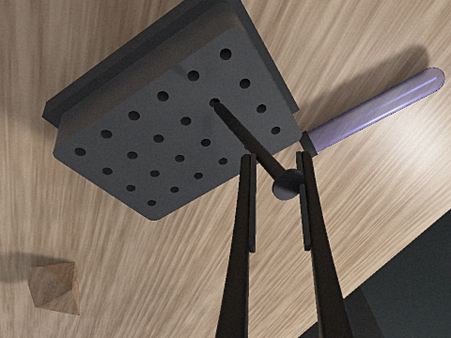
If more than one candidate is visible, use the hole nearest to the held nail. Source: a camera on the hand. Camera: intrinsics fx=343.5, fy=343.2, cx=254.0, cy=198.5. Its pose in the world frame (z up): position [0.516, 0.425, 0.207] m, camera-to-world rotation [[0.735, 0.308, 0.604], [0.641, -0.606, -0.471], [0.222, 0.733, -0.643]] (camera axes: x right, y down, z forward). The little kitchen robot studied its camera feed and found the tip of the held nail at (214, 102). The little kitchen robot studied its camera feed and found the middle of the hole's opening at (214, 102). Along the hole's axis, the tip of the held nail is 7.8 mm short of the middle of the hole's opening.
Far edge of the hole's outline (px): (215, 107)
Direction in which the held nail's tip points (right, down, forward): [-0.40, -0.55, 0.73]
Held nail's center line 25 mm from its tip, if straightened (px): (222, 133)
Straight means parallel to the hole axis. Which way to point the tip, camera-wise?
Toward the camera.
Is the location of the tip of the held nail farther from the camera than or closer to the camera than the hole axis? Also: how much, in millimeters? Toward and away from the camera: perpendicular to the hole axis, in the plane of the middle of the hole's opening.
5.3 mm closer
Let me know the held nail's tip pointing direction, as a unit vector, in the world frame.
[-0.02, -0.27, -0.96]
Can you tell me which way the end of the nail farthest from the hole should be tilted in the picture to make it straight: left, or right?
Left
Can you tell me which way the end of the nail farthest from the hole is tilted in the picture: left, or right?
Right
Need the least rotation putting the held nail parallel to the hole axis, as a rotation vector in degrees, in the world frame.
[16, -1, 0]
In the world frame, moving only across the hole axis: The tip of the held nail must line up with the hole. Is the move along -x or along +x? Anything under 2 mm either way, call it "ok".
+x
